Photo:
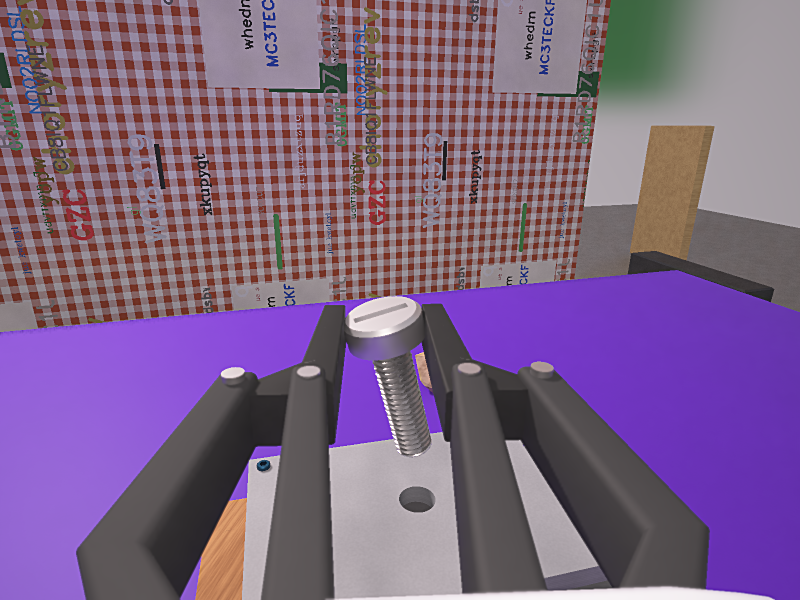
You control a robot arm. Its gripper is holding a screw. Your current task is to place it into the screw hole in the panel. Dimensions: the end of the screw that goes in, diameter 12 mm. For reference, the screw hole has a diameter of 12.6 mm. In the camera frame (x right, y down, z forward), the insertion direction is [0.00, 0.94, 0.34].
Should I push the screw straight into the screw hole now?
No. Tilt the screw's back end 12° to the right and 6° further from the camera, pivoting on its leading end. Move the screw 1 mm to the right and 3 mm further from the camera. Then slide it straight in.

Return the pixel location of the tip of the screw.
[414, 444]

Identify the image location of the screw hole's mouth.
[417, 499]

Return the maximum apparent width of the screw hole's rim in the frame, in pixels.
37 px

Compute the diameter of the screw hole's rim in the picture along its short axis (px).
26 px

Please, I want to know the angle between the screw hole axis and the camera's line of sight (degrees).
48°

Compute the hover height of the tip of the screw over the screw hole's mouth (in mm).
24 mm

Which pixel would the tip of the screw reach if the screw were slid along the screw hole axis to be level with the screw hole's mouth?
[413, 505]

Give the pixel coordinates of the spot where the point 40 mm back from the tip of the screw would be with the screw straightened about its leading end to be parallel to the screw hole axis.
[416, 330]

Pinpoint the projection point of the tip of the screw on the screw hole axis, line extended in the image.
[418, 439]
